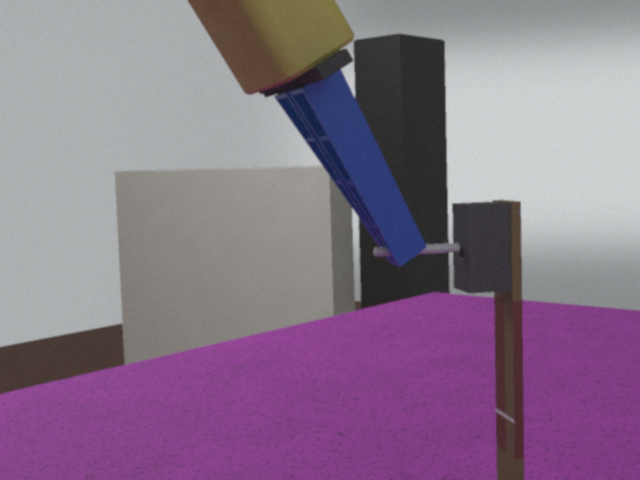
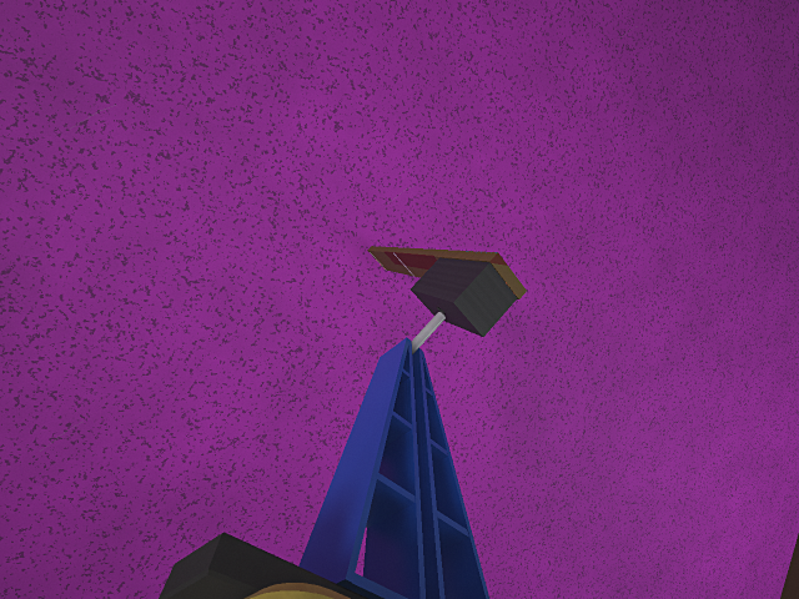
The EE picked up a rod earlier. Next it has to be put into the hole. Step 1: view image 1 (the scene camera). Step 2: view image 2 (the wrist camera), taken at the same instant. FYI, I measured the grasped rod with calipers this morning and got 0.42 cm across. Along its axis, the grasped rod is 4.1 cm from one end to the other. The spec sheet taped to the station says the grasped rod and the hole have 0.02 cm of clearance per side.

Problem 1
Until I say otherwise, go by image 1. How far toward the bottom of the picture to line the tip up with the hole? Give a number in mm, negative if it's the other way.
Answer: 3

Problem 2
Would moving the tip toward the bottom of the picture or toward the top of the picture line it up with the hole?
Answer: down

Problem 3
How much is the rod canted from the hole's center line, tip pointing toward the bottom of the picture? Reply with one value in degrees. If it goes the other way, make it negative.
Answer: 0
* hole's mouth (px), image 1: (461, 253)
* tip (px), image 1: (459, 247)
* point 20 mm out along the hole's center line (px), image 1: (420, 255)
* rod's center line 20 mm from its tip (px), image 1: (418, 249)
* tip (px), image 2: (443, 314)
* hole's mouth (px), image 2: (441, 310)
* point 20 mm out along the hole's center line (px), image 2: (410, 344)
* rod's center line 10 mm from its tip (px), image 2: (427, 331)
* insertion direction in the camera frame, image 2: [0.68, -0.72, 0.16]
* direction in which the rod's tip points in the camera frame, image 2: [0.68, -0.72, 0.16]
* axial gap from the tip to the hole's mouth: 1 mm
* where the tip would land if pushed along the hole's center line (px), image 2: (444, 312)
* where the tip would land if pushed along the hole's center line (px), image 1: (461, 247)

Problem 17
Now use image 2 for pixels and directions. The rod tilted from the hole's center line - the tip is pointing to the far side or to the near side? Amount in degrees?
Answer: 0 degrees

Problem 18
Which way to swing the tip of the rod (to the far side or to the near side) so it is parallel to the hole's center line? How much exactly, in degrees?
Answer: 0 degrees
